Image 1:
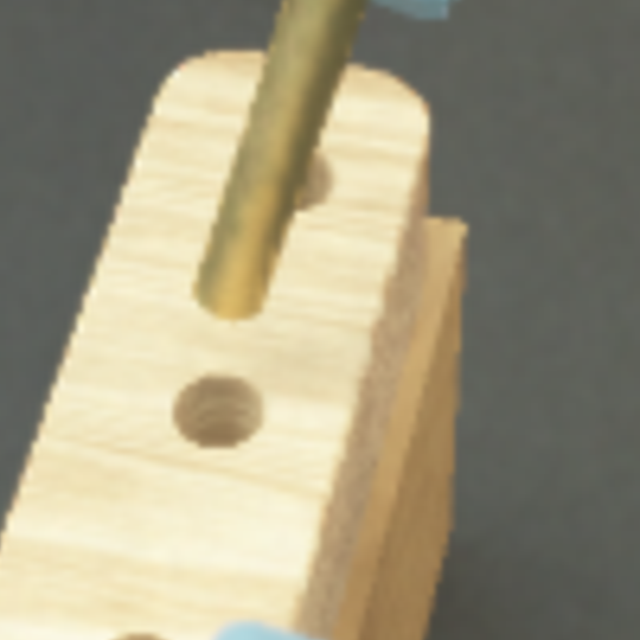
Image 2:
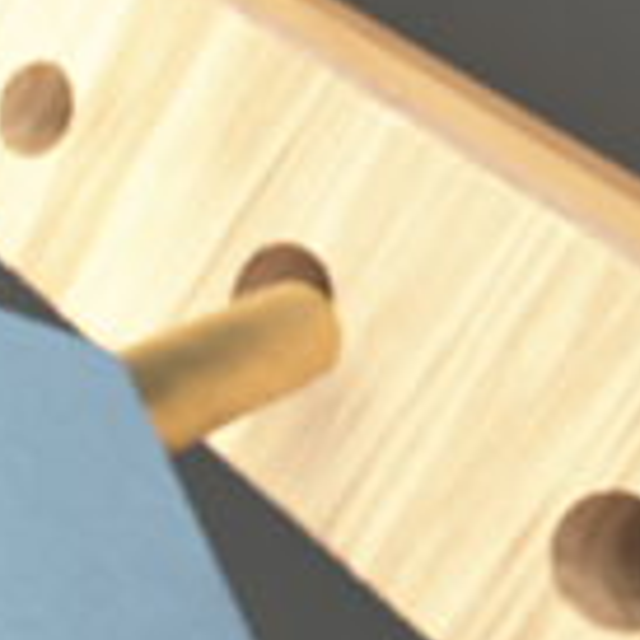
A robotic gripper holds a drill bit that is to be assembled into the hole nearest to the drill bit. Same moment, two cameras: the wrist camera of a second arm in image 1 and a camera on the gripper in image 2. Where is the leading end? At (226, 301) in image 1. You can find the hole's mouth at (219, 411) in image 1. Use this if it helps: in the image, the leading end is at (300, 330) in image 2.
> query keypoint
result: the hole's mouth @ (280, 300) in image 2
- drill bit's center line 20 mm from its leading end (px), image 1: (280, 139)
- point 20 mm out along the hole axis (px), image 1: (212, 277)
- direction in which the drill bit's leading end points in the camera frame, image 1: [-0.26, 0.72, 0.65]
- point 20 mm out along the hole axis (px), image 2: (127, 260)
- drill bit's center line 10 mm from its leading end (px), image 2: (233, 361)
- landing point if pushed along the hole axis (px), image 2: (355, 343)
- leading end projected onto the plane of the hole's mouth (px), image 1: (228, 353)

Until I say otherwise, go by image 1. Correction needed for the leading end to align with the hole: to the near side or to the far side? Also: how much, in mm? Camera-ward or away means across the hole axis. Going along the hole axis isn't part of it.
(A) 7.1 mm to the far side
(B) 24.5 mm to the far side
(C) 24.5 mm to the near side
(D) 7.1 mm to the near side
D

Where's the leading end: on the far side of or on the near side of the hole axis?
far side

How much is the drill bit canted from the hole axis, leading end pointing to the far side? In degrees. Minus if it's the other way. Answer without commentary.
-9.5

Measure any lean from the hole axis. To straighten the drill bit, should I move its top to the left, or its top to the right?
Top to the left

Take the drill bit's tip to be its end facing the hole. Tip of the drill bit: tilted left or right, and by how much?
Left by 16.2°

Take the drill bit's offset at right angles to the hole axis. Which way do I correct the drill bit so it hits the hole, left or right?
left

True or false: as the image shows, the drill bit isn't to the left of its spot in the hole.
True

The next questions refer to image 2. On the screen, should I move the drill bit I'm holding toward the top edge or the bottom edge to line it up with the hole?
top
